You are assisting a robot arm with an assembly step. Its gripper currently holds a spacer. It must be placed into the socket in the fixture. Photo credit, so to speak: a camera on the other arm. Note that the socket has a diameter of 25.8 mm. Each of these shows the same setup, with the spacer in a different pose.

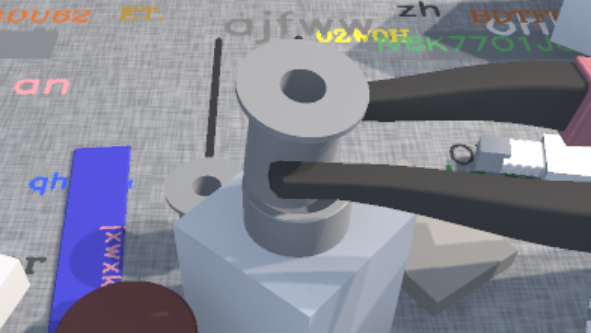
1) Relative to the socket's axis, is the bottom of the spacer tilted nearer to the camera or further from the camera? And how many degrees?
8 degrees further
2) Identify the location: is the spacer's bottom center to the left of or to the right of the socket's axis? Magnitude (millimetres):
3.5 mm left
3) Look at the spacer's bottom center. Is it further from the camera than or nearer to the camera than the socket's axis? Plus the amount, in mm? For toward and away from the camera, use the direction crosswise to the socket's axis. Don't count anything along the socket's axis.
0.5 mm nearer
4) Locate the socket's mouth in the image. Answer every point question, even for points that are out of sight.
(298, 181)

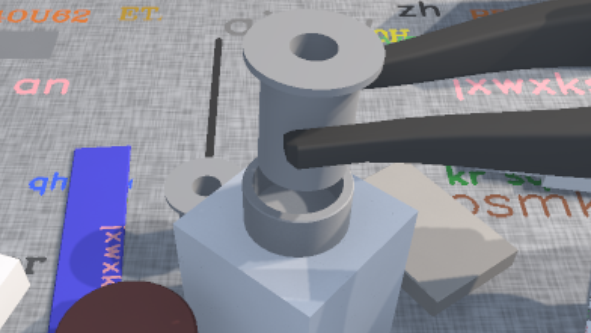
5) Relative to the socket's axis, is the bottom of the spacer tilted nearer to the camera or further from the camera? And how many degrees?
1 degree nearer
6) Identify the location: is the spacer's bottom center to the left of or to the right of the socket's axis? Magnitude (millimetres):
1.0 mm right
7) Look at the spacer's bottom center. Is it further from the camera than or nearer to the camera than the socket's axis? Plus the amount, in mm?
5.8 mm nearer
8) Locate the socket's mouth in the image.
(298, 181)

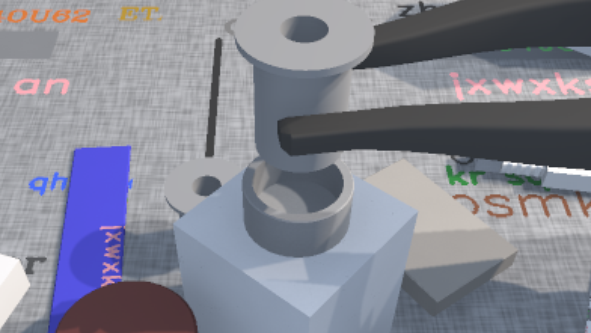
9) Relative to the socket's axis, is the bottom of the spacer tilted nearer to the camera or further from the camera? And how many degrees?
0 degrees
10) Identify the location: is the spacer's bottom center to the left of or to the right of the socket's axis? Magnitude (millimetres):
0.0 mm
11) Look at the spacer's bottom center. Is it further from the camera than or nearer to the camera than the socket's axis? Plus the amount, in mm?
0.0 mm
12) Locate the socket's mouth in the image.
(298, 181)

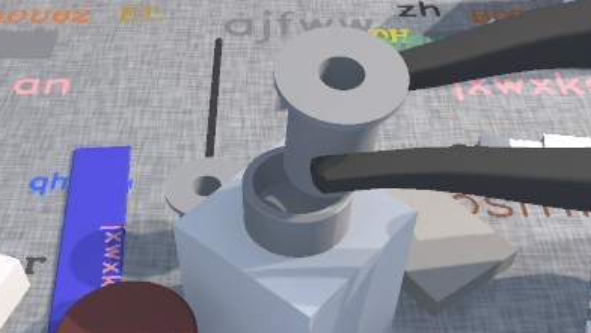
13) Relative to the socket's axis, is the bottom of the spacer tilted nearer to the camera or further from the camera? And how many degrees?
9 degrees further
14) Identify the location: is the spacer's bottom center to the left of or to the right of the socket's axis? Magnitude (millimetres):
7.6 mm right
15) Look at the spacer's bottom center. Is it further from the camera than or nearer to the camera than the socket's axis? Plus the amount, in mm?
2.1 mm further
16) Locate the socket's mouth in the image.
(298, 181)

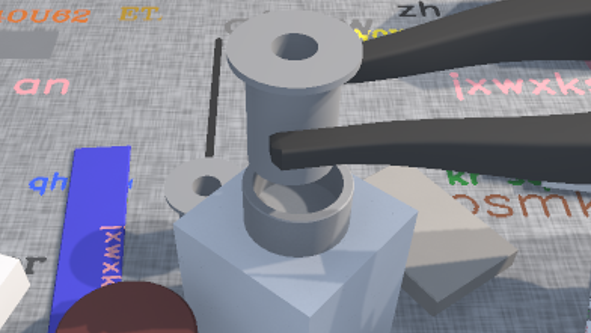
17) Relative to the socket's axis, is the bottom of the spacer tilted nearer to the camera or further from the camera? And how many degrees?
0 degrees
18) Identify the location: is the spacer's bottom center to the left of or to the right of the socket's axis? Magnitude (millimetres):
2.1 mm left
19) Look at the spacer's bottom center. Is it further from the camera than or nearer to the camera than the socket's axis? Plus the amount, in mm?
0.1 mm further
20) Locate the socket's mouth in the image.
(298, 181)

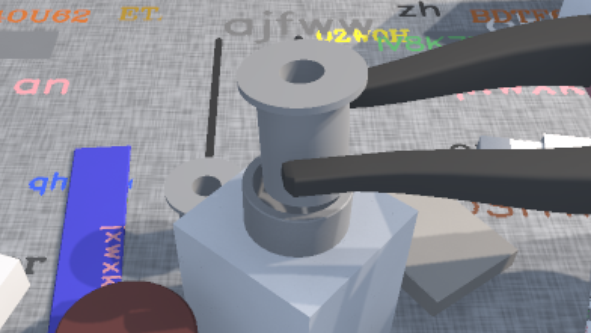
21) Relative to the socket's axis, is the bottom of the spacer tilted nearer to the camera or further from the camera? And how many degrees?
4 degrees nearer
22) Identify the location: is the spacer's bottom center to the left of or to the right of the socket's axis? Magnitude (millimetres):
2.1 mm right
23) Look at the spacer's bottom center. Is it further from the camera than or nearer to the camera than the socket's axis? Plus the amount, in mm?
1.1 mm nearer
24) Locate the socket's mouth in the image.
(298, 181)

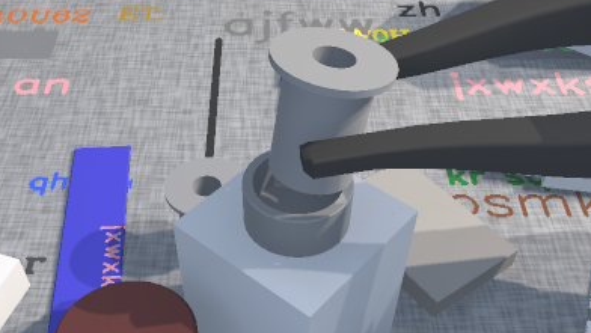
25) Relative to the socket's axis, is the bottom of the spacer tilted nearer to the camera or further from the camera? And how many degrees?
8 degrees nearer
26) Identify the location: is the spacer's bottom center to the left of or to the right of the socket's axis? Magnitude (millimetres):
3.4 mm right
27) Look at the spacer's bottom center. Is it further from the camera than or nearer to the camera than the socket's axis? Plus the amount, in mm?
0.9 mm further
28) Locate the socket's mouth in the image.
(298, 181)

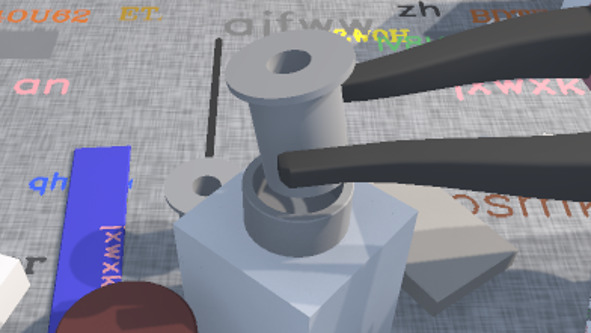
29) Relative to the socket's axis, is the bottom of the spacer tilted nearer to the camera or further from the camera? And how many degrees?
5 degrees nearer
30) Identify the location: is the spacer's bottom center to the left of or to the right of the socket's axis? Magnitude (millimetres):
2.5 mm right
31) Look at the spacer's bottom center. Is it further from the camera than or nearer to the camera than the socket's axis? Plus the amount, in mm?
0.4 mm further
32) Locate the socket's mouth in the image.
(298, 181)
